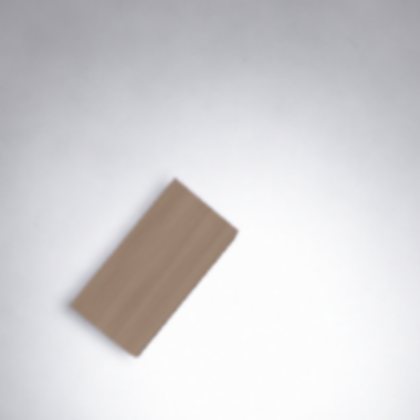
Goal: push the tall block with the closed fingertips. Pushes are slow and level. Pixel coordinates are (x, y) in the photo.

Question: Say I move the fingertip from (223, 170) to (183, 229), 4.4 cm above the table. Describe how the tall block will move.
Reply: It slides along with almost no turn.
